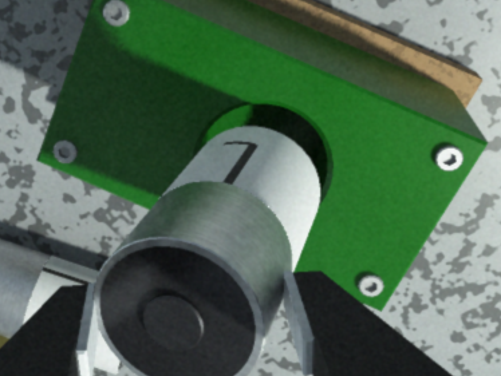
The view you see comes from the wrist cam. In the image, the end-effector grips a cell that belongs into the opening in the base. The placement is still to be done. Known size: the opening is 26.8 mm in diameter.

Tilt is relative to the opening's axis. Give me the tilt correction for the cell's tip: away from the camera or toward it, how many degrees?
Away from the camera, 2°
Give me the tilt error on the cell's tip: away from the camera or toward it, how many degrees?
Toward the camera, 2°
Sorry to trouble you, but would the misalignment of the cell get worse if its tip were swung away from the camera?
No
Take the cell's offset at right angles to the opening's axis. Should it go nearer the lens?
Yes
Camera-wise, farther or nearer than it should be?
Farther
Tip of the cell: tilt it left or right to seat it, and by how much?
Left by 10°
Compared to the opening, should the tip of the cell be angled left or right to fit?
Left.
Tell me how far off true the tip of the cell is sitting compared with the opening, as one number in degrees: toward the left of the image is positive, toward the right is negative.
-10°
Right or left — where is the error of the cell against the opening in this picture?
Left
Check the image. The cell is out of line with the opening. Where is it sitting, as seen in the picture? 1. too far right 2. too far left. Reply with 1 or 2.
2
